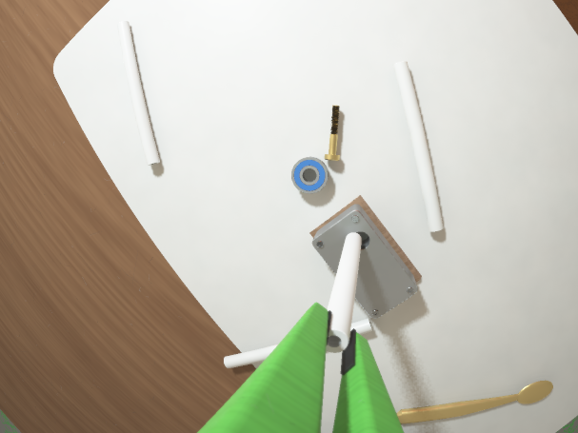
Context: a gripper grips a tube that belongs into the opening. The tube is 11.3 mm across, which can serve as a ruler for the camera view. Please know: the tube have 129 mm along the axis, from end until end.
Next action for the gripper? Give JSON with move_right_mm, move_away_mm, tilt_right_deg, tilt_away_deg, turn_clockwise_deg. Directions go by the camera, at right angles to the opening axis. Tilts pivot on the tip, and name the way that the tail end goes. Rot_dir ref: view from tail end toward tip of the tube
{"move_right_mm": 4.9, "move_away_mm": 0.7, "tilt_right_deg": 2, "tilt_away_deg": -1, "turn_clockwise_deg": 0}
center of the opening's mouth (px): (360, 240)
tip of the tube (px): (353, 240)
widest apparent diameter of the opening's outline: 18 px
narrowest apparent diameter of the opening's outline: 17 px
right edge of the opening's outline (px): (369, 241)
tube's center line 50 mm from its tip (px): (348, 266)
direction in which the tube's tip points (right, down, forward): [0.17, -0.09, 0.98]
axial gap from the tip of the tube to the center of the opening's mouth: 0.001 m
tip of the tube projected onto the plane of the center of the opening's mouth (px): (353, 239)
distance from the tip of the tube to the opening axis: 0.005 m
